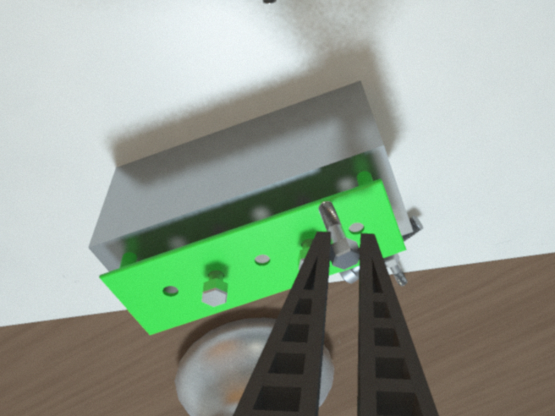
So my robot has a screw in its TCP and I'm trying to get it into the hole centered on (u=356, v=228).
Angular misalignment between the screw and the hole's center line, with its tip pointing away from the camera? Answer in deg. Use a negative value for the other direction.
-8
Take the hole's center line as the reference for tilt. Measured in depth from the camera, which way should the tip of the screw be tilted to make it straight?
Away from the camera
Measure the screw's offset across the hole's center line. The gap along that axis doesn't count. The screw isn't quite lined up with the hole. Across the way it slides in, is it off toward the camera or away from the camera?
toward
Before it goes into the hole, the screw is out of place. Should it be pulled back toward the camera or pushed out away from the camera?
Pushed out
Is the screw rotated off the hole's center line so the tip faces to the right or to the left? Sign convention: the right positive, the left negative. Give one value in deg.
-9
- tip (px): [325, 206]
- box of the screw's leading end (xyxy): [318, 200, 332, 212]
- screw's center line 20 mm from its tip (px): [344, 254]
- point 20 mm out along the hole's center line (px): [366, 272]
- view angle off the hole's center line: 42 degrees
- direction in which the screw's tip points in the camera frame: [-0.30, -0.64, 0.71]
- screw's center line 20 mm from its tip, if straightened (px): [333, 251]
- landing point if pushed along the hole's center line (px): [324, 201]
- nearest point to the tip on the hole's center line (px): [357, 233]
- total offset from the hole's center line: 16.3 mm
